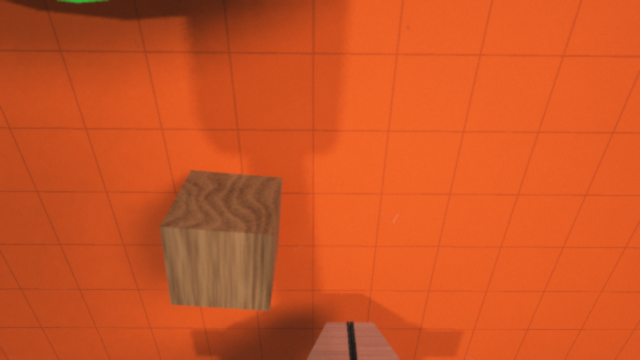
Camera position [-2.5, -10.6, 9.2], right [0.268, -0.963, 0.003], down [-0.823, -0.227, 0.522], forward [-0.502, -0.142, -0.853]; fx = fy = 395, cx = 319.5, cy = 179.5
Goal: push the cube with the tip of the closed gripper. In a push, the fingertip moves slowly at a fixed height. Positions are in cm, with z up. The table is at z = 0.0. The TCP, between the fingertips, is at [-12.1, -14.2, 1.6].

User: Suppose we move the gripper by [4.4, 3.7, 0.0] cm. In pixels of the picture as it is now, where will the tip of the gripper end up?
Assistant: [253, 193]

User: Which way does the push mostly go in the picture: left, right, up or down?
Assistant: up

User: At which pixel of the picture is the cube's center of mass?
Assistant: [229, 238]

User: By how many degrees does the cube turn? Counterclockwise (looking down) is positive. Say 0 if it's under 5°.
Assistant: 15
